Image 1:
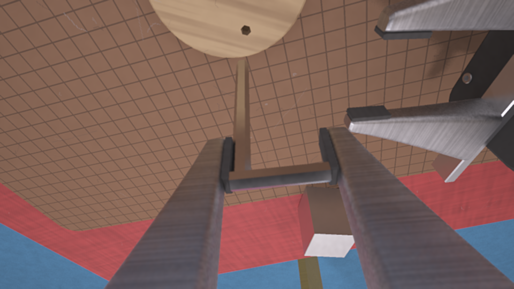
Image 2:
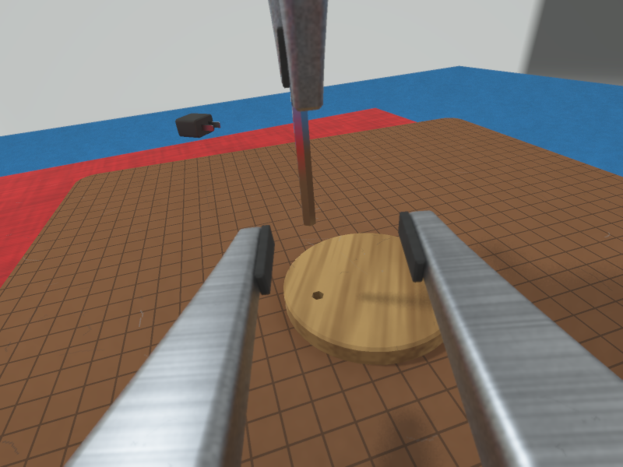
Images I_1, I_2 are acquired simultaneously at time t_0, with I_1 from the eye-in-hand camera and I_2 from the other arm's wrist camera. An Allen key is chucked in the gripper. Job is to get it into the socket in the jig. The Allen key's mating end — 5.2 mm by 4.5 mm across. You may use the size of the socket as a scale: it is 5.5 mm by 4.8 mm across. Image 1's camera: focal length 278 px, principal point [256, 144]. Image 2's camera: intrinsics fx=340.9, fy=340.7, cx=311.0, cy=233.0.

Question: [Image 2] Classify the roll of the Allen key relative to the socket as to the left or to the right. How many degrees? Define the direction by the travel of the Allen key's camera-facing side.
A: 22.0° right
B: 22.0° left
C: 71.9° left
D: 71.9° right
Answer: A
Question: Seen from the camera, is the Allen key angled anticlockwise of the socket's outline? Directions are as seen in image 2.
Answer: Yes
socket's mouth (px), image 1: [245, 30]
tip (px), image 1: [242, 64]
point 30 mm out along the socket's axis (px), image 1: [244, 55]
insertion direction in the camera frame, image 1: [-0.01, -0.67, 0.74]
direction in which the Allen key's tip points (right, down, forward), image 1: [-0.03, -0.68, 0.74]
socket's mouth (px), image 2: [317, 295]
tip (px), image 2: [309, 223]
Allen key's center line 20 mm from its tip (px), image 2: [305, 174]
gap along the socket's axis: 36.2 mm
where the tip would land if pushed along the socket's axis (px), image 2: [315, 294]
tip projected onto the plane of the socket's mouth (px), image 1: [244, 32]
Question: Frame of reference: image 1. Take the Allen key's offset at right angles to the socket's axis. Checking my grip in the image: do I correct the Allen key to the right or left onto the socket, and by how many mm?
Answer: Right, 0.8 mm
